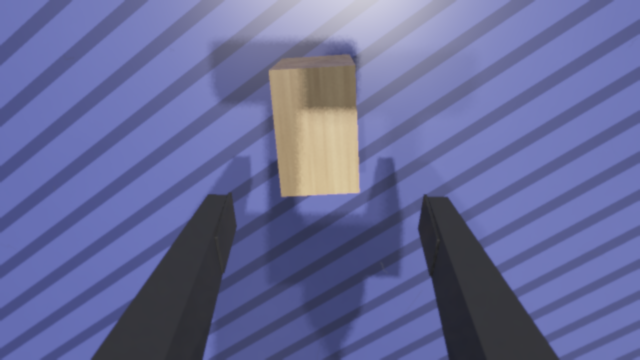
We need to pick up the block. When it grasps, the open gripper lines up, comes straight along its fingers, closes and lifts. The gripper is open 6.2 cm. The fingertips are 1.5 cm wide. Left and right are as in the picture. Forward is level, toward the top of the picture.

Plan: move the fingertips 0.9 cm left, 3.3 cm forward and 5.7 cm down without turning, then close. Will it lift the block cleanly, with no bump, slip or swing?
Yes

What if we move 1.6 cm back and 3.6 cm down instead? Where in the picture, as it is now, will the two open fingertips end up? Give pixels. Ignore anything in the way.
[254, 206] and [400, 208]

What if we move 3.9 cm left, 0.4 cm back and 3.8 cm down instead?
[162, 180] and [309, 181]

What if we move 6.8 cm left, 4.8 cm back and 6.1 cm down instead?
[133, 243] and [254, 245]

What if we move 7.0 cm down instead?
[264, 149] and [391, 150]

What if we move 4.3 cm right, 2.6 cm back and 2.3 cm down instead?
[355, 245] and [509, 247]

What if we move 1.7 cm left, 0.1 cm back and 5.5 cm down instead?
[223, 160] and [359, 161]

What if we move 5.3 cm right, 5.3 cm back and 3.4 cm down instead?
[376, 286] and [514, 288]
